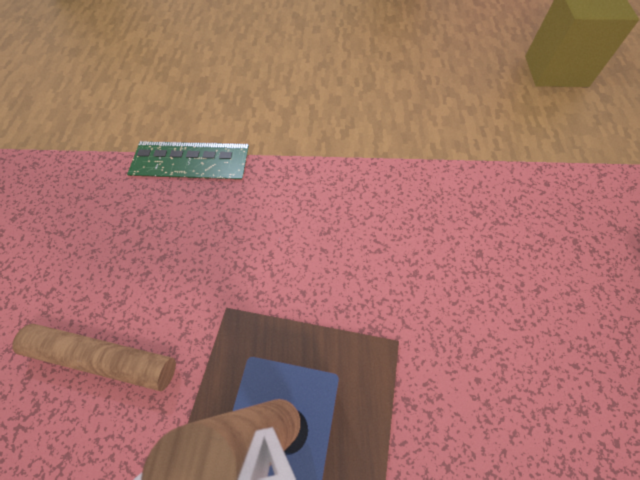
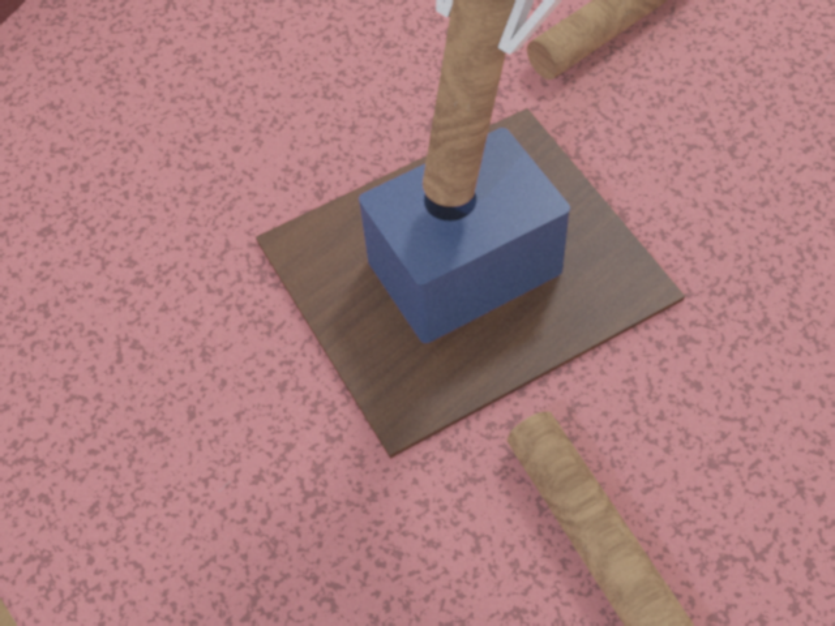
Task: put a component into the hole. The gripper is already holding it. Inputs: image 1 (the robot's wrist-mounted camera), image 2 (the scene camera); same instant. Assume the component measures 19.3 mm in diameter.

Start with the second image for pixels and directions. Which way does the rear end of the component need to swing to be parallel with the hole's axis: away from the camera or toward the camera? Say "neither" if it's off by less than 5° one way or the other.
neither
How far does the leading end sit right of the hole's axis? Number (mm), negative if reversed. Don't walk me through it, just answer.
-0.3
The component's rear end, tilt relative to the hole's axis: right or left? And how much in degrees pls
Right, 9°
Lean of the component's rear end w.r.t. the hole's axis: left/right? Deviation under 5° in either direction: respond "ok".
Right
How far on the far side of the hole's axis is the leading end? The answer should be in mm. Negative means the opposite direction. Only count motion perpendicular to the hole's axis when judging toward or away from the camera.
-3.7
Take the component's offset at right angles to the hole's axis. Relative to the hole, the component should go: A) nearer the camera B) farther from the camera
B
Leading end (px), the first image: [278, 423]
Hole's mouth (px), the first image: [287, 430]
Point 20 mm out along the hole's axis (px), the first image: [282, 429]
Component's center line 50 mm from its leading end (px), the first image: [248, 441]
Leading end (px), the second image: [448, 185]
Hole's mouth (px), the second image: [450, 199]
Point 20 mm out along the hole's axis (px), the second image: [449, 165]
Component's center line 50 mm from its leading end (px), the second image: [468, 86]
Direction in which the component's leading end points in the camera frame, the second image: [-0.11, 0.56, 0.82]
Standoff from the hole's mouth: 13.4 mm
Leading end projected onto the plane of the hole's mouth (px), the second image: [449, 207]
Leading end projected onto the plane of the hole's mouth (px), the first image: [281, 424]
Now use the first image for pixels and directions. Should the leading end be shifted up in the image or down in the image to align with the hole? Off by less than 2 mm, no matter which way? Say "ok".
Down
